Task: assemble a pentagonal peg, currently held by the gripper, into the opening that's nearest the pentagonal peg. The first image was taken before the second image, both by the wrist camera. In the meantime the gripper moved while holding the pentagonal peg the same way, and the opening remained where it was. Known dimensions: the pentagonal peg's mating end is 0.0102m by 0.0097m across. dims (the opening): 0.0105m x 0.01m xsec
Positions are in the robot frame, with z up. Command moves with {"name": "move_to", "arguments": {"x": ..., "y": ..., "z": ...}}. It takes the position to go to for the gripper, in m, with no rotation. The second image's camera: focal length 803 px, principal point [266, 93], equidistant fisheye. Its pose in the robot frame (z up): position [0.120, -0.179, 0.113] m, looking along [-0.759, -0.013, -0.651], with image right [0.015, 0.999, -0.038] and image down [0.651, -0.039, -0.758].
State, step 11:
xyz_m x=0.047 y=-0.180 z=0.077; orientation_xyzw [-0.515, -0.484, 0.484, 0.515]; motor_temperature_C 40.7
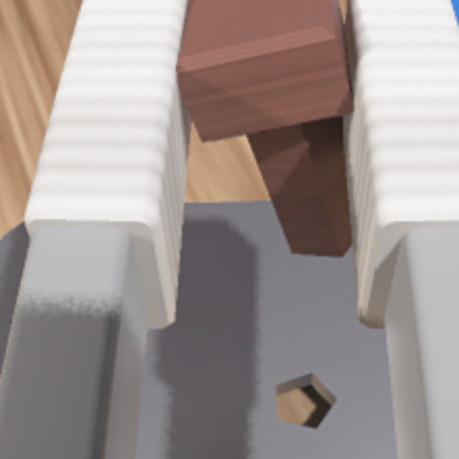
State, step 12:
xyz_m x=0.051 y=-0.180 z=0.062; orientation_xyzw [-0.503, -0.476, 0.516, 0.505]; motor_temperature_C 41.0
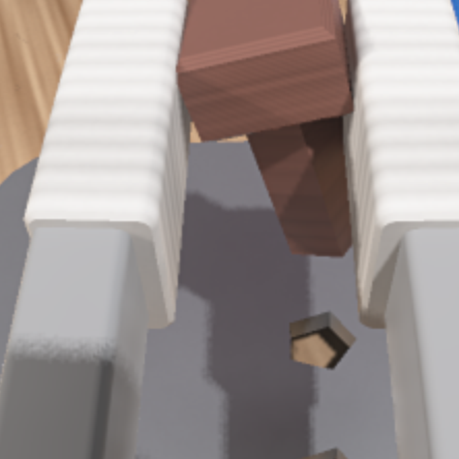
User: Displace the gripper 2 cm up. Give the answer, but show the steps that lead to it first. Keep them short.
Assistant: Now at x=0.051 y=-0.180 z=0.062
Move by x=0.000 y=0.000 z=0.020
x: 0.051 + 0.000 = 0.051
y: -0.180 + 0.000 = -0.180
z: 0.062 + 0.020 = 0.082
So: {"name": "move_to", "arguments": {"x": 0.051, "y": -0.180, "z": 0.082}}
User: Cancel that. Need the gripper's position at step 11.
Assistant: x=0.047 y=-0.180 z=0.077
